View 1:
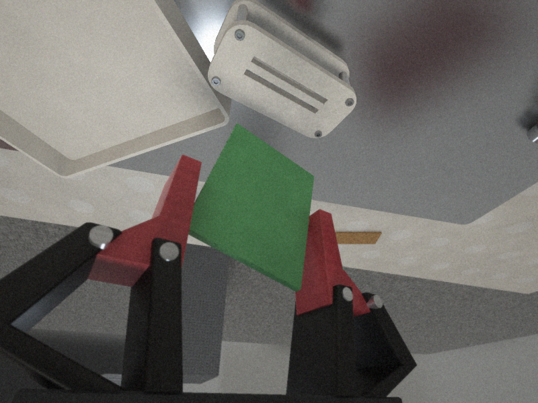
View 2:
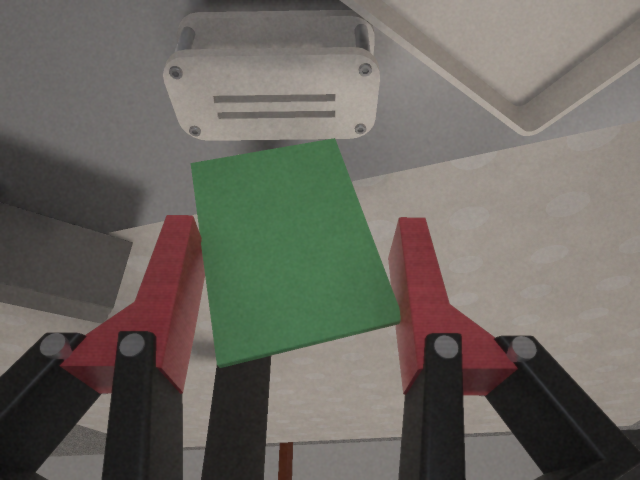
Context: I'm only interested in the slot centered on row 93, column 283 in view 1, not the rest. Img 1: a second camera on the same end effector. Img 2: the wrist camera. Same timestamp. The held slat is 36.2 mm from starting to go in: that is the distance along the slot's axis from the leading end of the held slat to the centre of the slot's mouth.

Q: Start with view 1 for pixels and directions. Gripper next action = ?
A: Swing the held slat's back end 10° right and 11° to the far side, pivoting on its leading end. Move the held slat 0.0044 m right and 0.0064 m to the near side. Then guide it straight in.
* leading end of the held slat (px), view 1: (276, 152)
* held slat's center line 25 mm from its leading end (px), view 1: (265, 187)
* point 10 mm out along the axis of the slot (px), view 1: (283, 105)
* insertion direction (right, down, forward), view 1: [0.00, -0.82, 0.58]
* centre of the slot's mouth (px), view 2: (274, 98)
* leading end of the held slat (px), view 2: (264, 152)
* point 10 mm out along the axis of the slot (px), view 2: (272, 116)
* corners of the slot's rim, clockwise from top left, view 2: (212, 96), (335, 94), (335, 101), (214, 103)
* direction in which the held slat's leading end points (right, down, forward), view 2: [-0.25, -0.82, 0.51]
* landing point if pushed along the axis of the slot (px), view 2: (272, 80)
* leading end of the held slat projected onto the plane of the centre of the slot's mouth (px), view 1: (275, 103)
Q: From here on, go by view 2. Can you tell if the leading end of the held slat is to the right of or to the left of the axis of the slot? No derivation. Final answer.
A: left
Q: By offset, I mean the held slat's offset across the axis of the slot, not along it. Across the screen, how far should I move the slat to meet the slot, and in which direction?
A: 1.5 mm to the right
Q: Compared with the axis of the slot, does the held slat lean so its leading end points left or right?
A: left
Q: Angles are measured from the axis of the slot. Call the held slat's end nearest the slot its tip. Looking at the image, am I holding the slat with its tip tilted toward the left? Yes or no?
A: Yes
